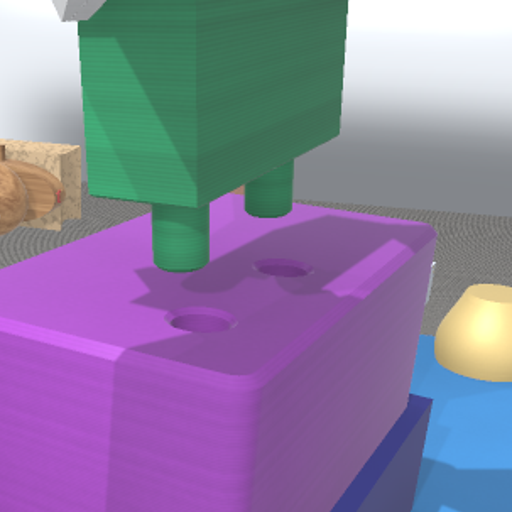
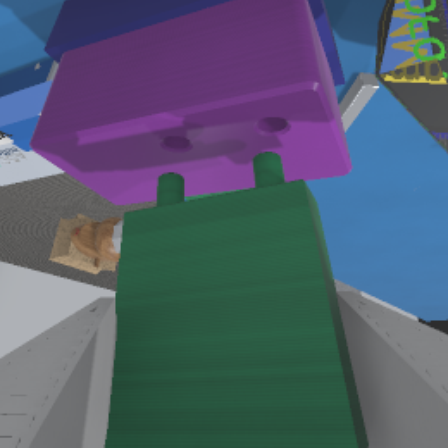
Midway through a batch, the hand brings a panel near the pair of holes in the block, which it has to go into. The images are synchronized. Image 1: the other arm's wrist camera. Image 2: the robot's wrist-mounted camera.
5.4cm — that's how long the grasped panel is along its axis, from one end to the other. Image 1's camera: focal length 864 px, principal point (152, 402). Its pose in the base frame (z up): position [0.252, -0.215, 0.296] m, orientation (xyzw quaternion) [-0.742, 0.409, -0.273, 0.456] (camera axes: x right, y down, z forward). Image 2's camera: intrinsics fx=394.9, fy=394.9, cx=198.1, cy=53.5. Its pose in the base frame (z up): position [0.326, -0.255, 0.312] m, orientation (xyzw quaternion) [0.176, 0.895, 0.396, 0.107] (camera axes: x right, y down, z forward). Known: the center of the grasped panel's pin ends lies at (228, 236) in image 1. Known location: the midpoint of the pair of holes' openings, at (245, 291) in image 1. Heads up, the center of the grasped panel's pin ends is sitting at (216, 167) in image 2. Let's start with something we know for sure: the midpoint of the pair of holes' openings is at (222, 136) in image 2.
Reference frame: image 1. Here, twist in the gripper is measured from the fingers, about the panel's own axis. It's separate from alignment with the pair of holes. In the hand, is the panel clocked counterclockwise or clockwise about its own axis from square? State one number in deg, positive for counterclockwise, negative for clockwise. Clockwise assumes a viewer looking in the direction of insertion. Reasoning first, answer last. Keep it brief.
Across its leading end, its midline runs from (206, 233) to (250, 239)
Square in the fingers, that would run from (212, 231) to (244, 242)
So it's rolled about 23° counterclockwise
Answer: 23

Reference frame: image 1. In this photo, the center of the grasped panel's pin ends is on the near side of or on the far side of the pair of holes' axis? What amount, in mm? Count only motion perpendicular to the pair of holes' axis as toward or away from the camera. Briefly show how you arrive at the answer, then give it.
Image 1: leading end at (228, 236), pair of holes at (245, 291)
Image 2: leading end at (216, 167), pair of holes at (222, 136)
Let g be the gap along the axis, d the offset away from image 1's camera, and s the offset to the right in image 1
s ≈ -3.1 mm
In image 1 it looks 7.6 mm out along the axis: 0.95 g + 0.31 d = 7.6
In image 2 it looks -1.3 mm across the axis (right is positive): -0.69 d - 0.72 s = -1.3
Solving: g = 6.3 mm, d = 5.1 mm
Answer: far side, 5.1 mm

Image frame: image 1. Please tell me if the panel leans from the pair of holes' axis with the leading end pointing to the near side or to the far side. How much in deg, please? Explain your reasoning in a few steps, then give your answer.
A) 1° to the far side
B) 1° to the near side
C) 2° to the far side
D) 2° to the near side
If it were straight, the panel would be seen about 75° from end-on
It's seen about 73° from end-on
Its tail end leans 75 - 73 = 2° to the near side, so its leading end points to the far side
Answer: C

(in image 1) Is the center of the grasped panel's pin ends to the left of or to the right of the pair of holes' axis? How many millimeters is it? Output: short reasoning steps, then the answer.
Leading end at (228, 236), pair of holes at (245, 291)
Gap along the axis ≈ 6.4 mm
Pushed straight in, it lands at (225, 278)
Its miss has a component of 21.4 px left
Scale that way ≈ 6.9 px/mm
Offset = 21.4 / 6.9 = 3.1 mm
Answer: left, 3.1 mm

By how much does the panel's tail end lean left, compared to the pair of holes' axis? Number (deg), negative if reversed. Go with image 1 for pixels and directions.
3

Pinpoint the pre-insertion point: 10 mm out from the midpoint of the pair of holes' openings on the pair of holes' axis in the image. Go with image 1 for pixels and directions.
(251, 221)

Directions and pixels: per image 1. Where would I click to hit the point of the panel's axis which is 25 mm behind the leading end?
(229, 51)

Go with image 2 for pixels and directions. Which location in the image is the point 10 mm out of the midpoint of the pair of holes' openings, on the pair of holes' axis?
(221, 170)

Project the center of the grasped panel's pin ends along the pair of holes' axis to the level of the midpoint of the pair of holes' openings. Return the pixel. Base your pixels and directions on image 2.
(217, 146)
